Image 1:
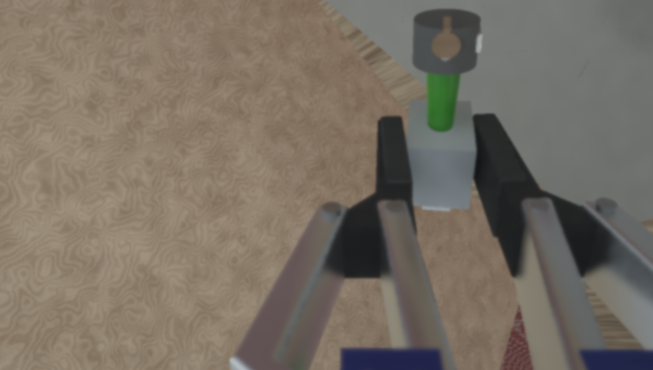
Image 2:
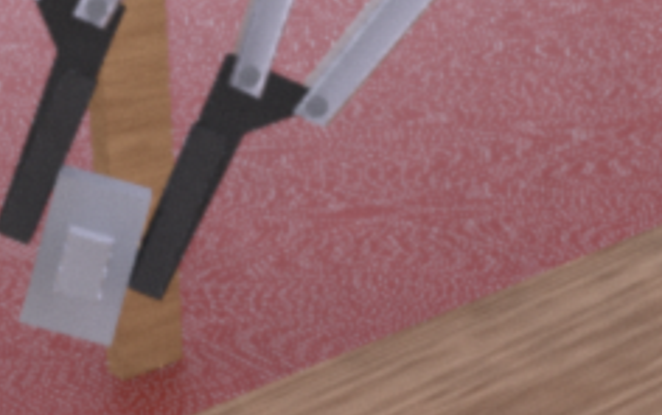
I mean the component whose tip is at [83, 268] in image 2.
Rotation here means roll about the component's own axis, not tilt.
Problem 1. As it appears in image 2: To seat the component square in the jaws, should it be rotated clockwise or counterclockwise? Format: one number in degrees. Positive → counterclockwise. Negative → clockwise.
-8
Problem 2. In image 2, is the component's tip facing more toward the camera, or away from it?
Toward
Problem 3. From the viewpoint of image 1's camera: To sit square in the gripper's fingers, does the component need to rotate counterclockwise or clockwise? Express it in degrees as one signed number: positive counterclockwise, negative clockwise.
8
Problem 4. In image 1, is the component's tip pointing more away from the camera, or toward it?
Away
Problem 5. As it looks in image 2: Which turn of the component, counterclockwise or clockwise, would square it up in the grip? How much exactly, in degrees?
8° clockwise
